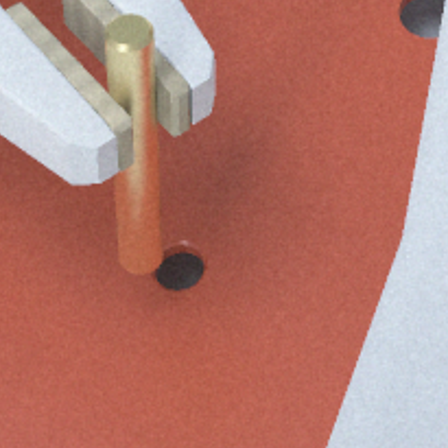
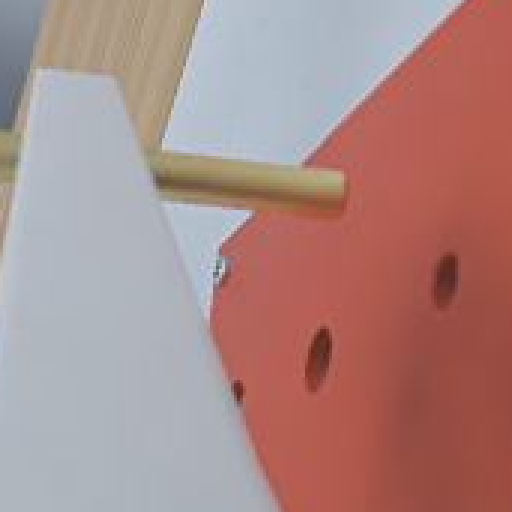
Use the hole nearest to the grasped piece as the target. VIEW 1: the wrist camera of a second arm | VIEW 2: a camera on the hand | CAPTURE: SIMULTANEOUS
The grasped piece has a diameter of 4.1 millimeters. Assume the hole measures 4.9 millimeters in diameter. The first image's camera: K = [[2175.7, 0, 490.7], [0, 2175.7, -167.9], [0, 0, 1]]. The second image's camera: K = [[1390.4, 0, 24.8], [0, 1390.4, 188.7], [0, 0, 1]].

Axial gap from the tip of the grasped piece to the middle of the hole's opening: 10 mm
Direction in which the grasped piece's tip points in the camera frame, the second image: [0.99, 0.12, 0.04]
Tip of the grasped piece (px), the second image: (342, 196)
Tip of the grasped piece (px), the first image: (141, 258)
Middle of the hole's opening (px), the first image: (178, 265)
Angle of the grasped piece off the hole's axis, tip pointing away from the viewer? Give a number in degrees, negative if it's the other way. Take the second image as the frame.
-3
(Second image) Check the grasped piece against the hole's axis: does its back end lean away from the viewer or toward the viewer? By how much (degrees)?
Away, 3°
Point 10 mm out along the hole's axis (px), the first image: (166, 215)
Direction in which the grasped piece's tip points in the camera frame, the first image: [-0.08, 0.70, 0.71]
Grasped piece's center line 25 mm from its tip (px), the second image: (39, 160)
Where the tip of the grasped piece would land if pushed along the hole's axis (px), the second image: (458, 224)
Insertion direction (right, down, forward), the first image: [0.01, 0.63, 0.77]
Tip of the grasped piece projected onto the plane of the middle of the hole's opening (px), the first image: (155, 308)
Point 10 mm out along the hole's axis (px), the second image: (328, 255)
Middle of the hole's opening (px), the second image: (442, 282)
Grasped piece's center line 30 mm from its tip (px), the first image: (130, 55)
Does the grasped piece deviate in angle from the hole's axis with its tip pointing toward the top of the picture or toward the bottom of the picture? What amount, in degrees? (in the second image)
Up, 7°
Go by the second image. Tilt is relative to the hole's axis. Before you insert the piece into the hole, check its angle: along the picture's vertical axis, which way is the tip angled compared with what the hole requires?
Up
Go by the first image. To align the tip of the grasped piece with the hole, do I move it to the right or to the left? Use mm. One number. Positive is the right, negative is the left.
3
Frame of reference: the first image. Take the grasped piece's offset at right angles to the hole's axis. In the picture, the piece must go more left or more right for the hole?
More right
